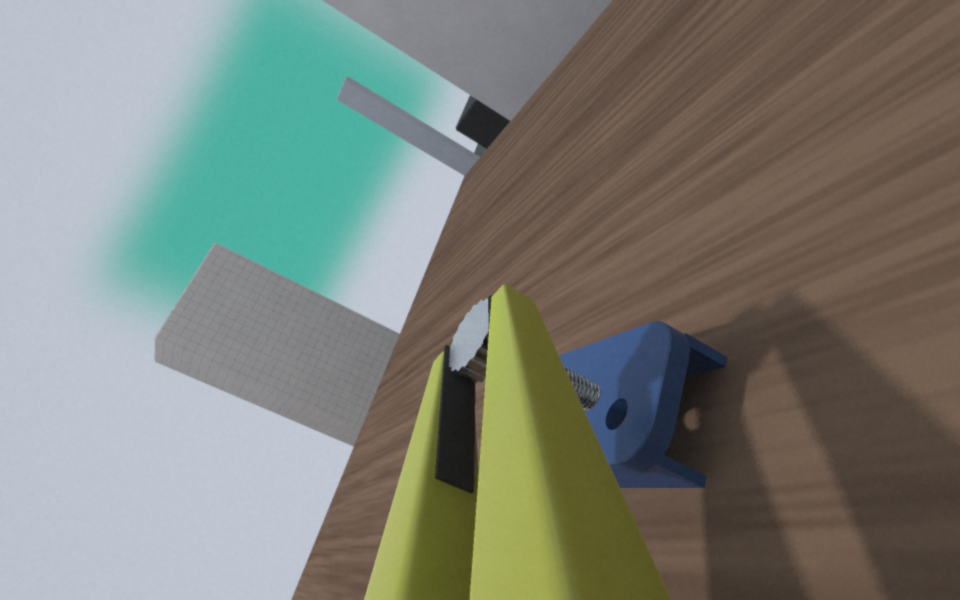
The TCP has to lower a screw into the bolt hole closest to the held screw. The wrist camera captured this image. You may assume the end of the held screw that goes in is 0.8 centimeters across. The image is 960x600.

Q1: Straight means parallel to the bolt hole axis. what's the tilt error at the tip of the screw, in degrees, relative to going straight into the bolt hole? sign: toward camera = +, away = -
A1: -5°

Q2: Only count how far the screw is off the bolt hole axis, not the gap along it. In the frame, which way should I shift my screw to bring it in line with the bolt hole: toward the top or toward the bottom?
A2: bottom
